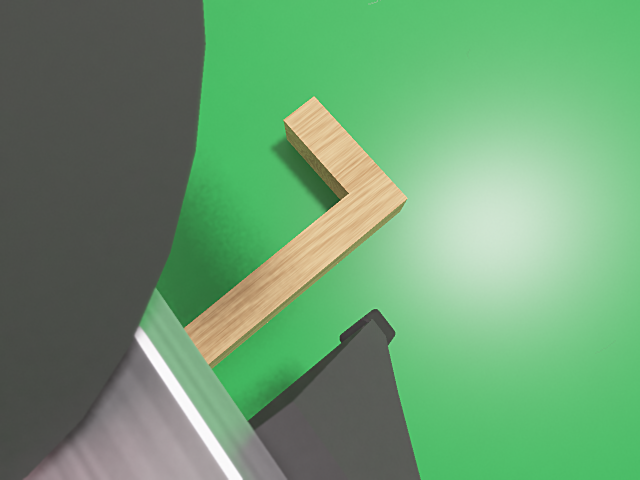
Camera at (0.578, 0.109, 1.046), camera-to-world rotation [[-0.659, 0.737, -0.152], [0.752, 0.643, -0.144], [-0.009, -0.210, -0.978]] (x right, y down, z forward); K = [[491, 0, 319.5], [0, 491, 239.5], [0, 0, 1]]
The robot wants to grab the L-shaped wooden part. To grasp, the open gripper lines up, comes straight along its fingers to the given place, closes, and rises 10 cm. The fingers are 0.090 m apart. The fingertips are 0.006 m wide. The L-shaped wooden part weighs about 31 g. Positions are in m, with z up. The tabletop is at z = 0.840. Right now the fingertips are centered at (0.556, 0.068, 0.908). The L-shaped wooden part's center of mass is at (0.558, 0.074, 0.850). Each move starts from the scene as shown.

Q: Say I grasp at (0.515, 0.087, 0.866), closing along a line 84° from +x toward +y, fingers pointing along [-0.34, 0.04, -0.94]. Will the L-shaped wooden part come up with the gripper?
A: No

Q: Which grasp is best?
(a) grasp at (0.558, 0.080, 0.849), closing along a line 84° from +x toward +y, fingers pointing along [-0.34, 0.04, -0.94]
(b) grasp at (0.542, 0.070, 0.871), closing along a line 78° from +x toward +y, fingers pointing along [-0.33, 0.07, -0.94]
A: (a)
